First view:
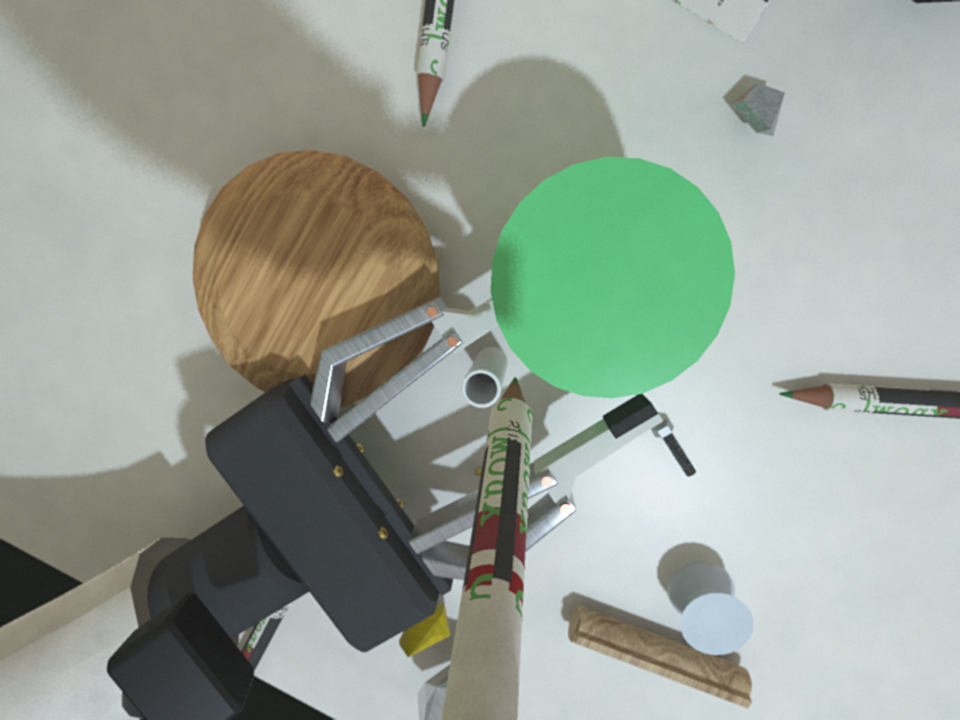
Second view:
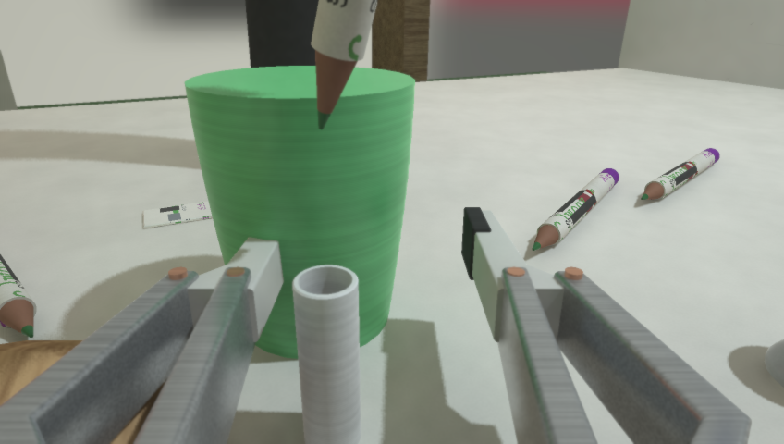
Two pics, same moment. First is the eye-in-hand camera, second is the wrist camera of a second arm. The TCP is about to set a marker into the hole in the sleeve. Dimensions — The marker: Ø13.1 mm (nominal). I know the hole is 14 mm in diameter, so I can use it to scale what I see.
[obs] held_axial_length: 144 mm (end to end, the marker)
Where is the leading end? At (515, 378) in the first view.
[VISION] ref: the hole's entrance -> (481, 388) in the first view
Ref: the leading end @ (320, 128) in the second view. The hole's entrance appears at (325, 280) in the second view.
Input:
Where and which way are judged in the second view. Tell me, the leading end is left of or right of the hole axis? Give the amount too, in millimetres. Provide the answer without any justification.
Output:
right, 0.6 mm

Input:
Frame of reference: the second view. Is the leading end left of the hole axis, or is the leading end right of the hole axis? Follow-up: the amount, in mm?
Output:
right, 0.6 mm

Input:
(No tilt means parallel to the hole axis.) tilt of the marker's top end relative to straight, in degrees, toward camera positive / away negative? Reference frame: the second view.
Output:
+13.3°

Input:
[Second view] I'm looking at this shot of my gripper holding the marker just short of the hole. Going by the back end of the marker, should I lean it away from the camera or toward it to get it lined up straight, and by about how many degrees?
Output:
Away from the camera, 13.3°

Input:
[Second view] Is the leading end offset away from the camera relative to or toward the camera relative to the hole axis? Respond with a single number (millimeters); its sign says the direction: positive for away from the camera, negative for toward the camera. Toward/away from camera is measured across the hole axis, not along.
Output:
20.7

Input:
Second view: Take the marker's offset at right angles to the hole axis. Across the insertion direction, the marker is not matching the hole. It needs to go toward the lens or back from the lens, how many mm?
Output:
Toward the lens, 20.7 mm.
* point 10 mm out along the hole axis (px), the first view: (478, 395)
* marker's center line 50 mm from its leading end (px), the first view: (504, 478)
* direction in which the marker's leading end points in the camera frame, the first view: [0.11, -0.51, 0.85]
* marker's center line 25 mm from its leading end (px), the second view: (340, 35)
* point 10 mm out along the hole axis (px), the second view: (323, 245)
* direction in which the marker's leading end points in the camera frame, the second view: [-0.27, 0.79, 0.55]
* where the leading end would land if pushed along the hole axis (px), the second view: (326, 244)
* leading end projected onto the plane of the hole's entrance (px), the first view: (518, 358)
